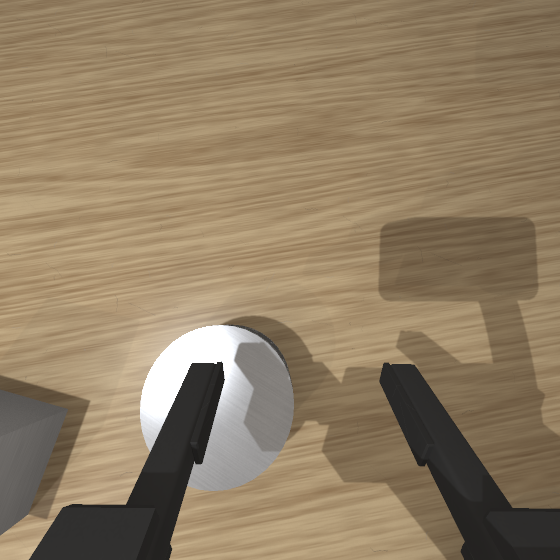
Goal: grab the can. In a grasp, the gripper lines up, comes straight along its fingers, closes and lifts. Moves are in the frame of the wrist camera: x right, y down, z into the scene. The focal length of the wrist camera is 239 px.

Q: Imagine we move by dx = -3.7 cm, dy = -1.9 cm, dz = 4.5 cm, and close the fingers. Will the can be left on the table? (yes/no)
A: yes

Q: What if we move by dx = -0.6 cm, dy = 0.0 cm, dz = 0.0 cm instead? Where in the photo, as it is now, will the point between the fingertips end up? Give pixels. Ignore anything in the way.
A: (288, 370)

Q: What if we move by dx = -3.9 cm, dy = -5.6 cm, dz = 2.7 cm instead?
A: (228, 251)

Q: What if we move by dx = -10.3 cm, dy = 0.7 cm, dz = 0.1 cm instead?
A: (74, 386)

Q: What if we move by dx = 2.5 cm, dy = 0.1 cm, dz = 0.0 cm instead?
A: (359, 372)
